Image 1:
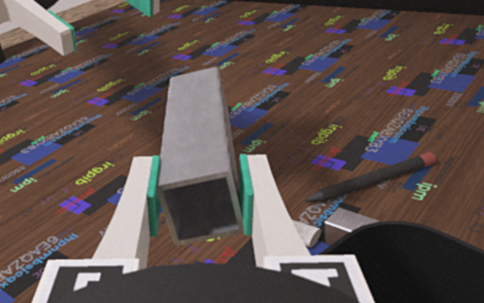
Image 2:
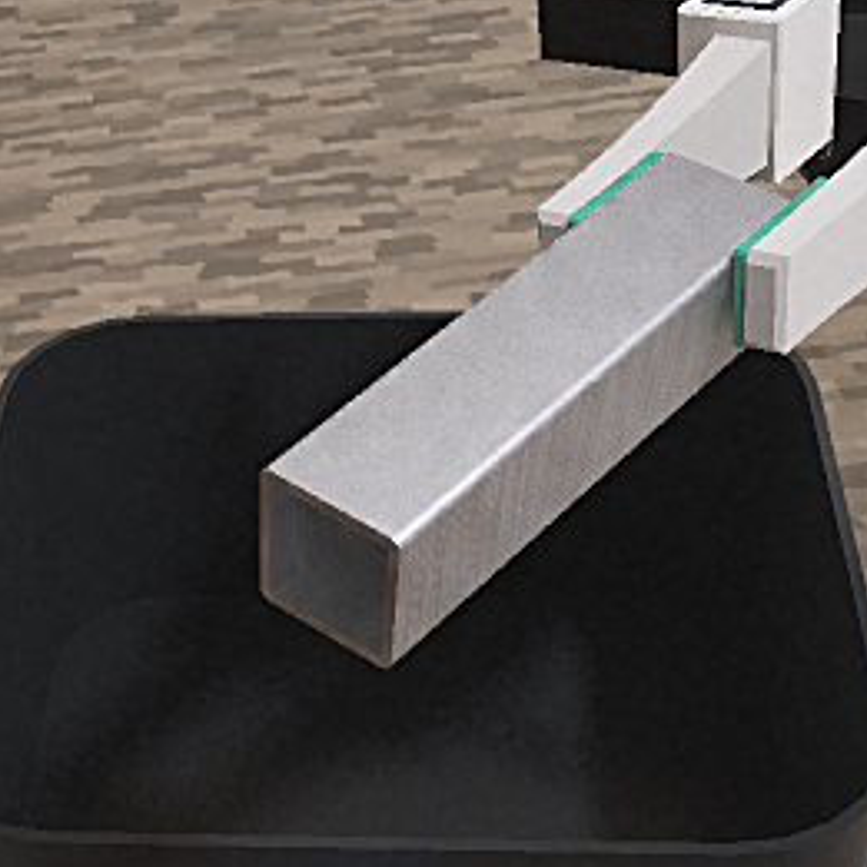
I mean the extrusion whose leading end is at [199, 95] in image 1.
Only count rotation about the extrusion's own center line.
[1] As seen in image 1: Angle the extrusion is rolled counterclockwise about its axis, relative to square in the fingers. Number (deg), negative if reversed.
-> 13

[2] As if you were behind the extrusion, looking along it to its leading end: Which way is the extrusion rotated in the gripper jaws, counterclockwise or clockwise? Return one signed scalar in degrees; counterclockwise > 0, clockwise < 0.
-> 13

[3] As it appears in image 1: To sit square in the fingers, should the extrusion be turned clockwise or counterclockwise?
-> clockwise
